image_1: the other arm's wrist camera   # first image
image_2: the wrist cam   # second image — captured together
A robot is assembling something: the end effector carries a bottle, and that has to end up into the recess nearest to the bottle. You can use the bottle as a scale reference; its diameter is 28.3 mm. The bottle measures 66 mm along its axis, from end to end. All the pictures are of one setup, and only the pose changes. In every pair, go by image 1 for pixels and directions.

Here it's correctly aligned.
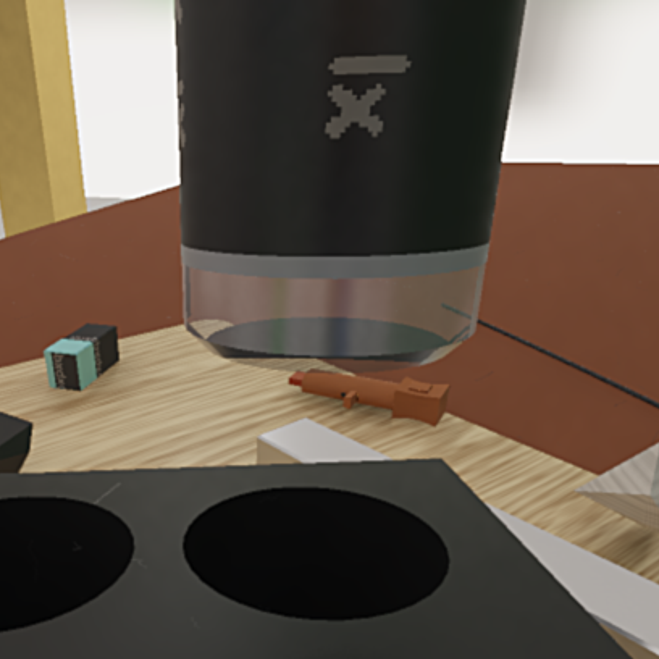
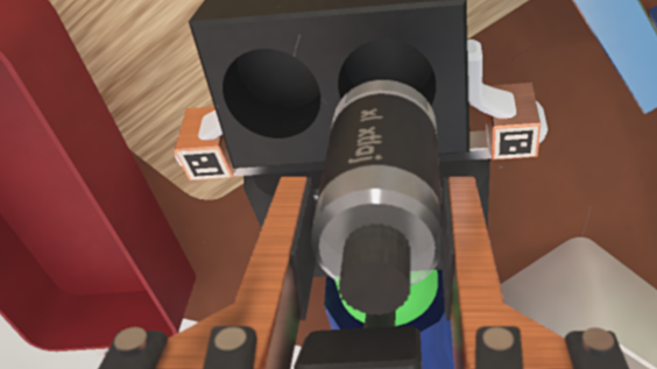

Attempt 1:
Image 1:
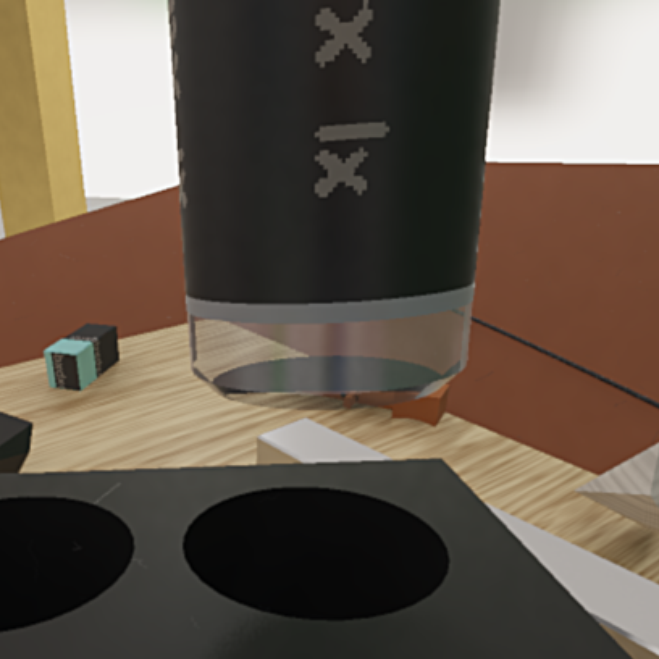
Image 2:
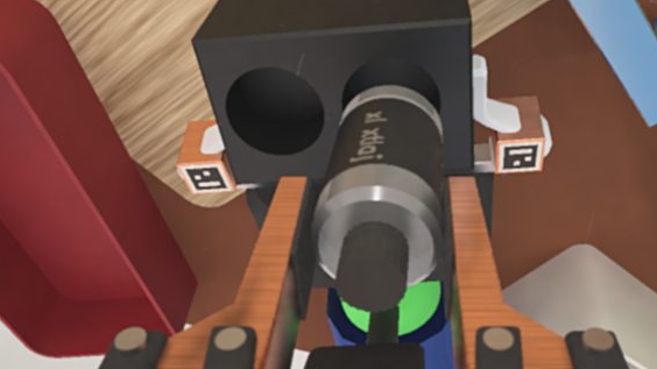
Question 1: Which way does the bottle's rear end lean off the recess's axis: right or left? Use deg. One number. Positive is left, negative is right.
2.6
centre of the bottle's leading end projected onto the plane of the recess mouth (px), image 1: (314, 533)

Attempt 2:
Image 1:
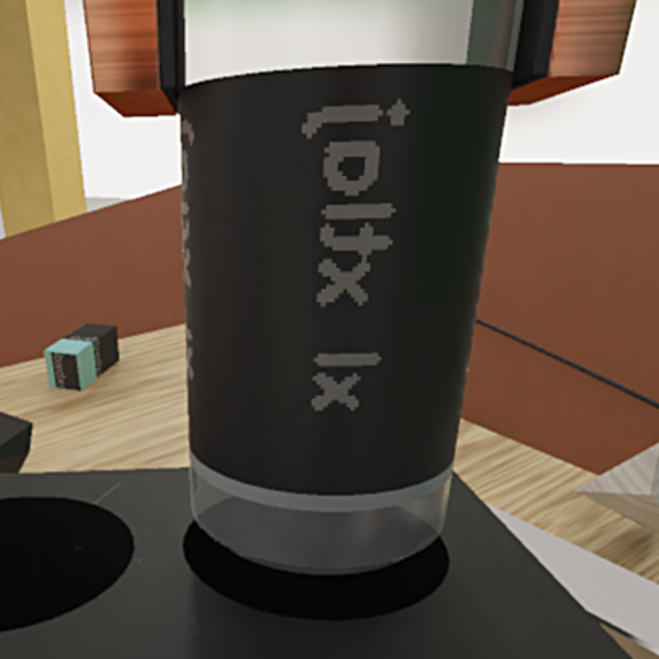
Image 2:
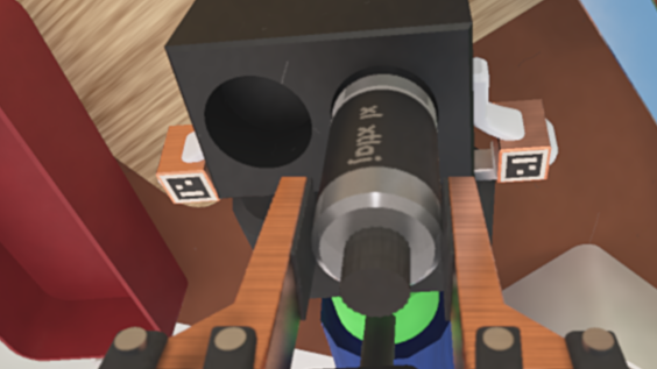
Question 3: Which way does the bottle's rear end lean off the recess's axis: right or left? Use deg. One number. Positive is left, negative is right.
0.0
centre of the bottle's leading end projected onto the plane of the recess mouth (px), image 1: (312, 538)

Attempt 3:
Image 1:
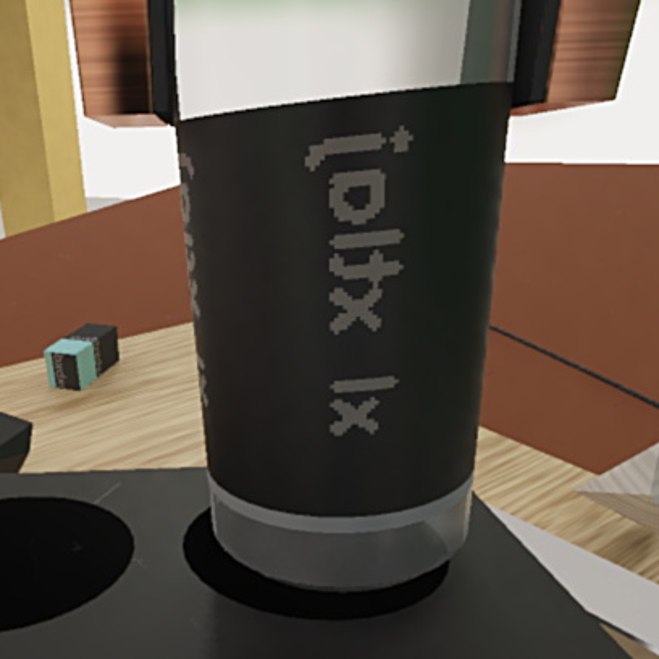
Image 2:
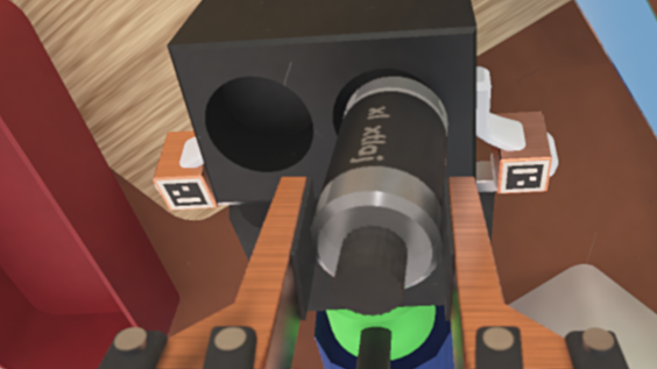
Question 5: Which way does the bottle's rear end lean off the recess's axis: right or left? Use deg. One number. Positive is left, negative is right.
3.7
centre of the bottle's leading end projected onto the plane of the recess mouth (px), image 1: (335, 539)

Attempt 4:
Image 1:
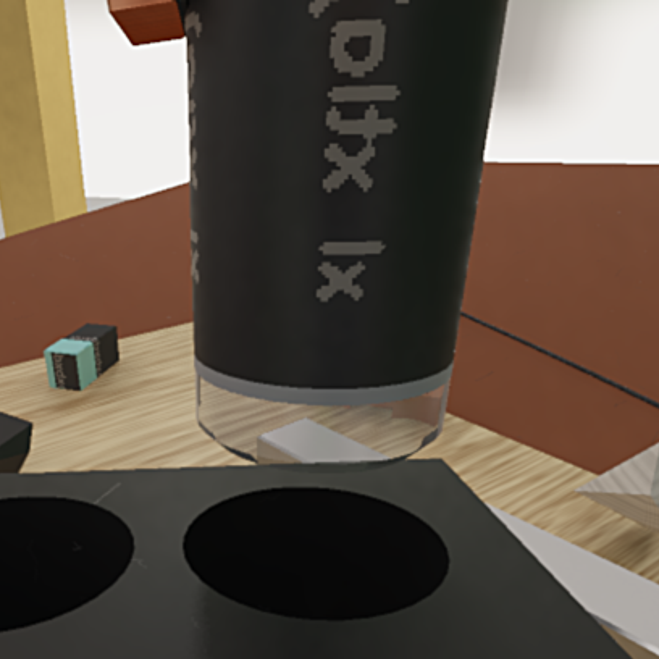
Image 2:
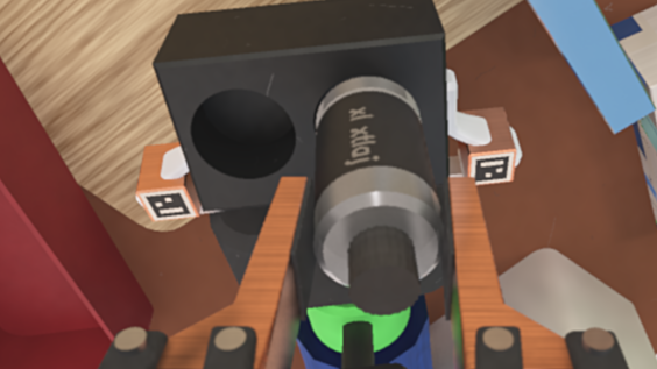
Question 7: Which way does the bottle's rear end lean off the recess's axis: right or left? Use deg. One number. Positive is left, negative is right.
-0.2
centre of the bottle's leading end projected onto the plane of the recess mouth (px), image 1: (310, 514)

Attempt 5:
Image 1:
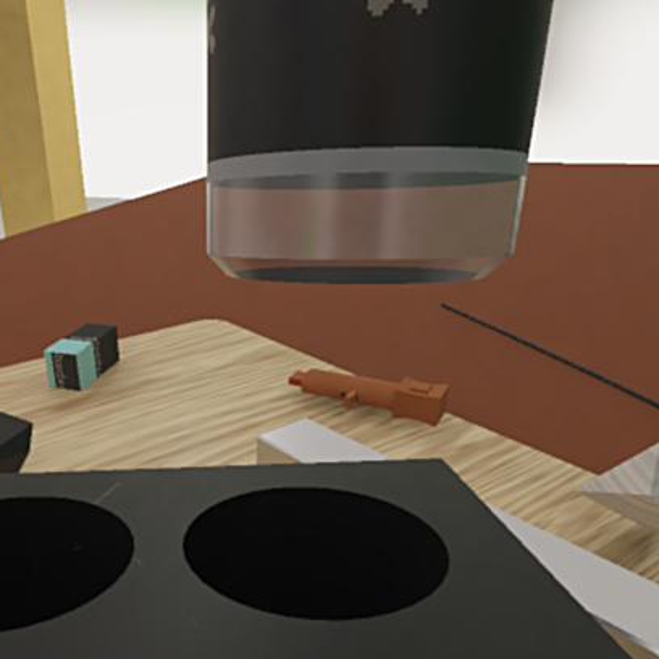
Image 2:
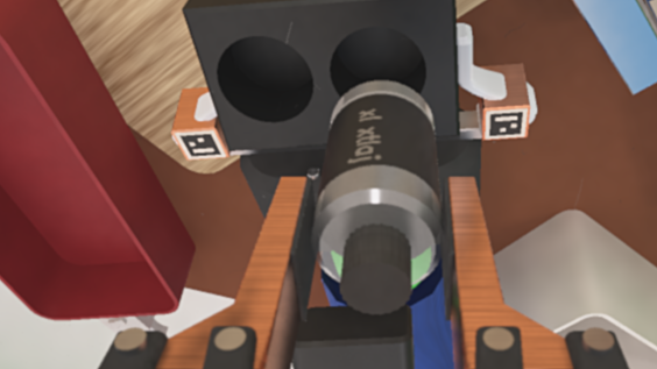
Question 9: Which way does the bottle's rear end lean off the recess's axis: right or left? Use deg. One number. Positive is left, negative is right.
-0.1
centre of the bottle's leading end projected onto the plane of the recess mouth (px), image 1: (332, 541)
